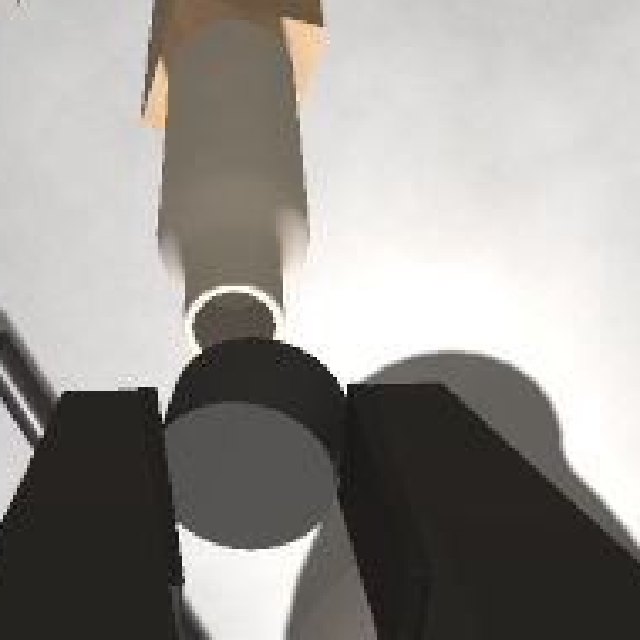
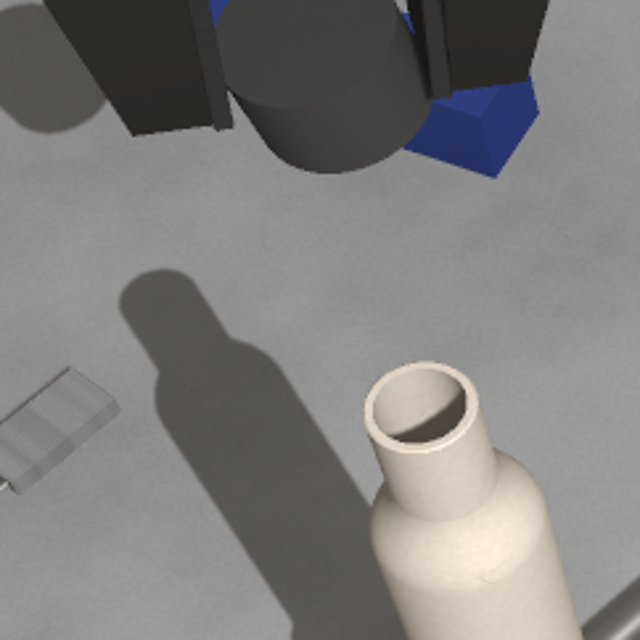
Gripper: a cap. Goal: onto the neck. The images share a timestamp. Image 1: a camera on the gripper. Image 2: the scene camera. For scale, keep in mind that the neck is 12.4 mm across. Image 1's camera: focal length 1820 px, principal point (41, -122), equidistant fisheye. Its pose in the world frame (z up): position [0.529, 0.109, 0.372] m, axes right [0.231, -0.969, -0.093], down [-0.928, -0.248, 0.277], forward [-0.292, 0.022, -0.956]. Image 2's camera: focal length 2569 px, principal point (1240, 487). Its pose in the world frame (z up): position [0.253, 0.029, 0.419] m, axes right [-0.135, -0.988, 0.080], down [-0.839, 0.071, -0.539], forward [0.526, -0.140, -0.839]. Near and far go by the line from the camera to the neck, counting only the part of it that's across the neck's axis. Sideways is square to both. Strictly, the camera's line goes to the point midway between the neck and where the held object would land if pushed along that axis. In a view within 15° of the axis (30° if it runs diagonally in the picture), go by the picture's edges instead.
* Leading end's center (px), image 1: (260, 409)
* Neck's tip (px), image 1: (234, 327)
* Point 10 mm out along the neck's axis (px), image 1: (234, 370)
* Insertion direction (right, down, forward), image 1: [0.09, -0.28, 0.96]
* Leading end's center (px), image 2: (347, 101)
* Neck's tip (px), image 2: (420, 405)
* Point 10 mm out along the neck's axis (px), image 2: (402, 353)
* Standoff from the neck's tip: 36.9 mm
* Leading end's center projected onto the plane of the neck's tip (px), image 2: (416, 318)
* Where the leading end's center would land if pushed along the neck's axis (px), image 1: (255, 241)
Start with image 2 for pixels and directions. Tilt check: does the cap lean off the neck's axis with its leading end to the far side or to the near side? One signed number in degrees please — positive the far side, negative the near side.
+3
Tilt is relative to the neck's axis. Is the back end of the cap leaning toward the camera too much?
Yes
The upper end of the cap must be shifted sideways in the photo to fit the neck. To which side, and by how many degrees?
Right, 9°
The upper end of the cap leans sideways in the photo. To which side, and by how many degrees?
Left, 9°
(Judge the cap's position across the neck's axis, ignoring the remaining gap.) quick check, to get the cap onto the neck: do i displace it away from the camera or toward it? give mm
toward the camera, 11.8 mm
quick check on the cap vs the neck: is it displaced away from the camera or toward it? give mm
away from the camera, 11.8 mm
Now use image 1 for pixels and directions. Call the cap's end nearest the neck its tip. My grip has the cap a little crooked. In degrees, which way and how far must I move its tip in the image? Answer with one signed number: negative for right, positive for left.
9°
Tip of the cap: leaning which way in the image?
Right
